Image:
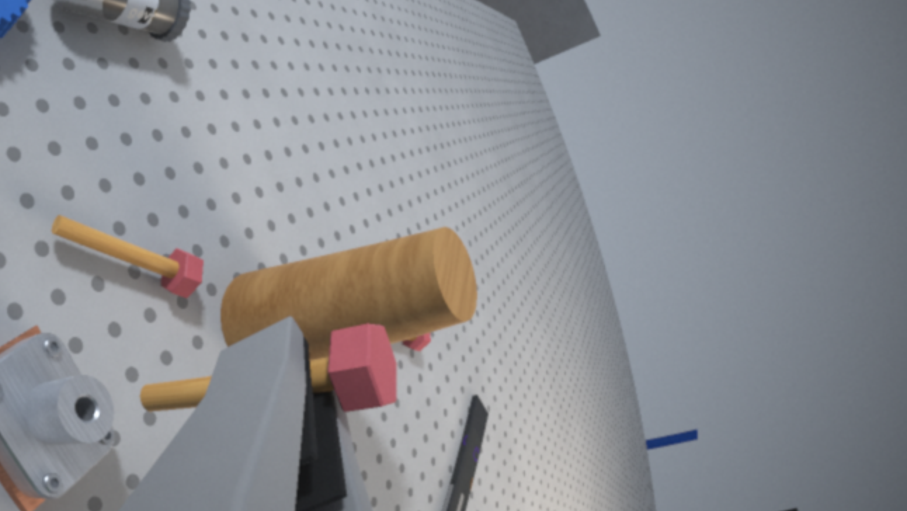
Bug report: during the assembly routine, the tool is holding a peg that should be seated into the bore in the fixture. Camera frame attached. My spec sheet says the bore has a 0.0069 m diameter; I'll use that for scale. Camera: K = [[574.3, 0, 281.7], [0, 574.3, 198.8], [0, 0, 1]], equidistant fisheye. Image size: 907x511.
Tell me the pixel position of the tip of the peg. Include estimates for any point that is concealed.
(149,397)
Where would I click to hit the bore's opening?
(86,408)
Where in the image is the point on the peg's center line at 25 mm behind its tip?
(237,387)
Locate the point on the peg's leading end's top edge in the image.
(147,384)
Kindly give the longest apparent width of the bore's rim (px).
25
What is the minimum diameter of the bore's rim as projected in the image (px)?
20
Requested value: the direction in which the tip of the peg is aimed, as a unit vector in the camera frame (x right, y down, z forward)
[-0.88, 0.27, 0.39]
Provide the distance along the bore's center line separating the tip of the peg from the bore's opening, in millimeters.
26.1
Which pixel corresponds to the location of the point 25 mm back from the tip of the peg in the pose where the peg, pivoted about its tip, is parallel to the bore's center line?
(227,382)
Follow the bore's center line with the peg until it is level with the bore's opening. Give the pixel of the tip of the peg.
(86,408)
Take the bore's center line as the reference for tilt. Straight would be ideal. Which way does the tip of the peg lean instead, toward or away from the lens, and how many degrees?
Toward the lens, 8°
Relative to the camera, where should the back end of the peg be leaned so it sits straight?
Toward the camera
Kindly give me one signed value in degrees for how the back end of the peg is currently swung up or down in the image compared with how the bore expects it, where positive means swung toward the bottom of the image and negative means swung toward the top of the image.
+3°
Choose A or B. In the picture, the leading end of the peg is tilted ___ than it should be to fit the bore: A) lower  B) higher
B
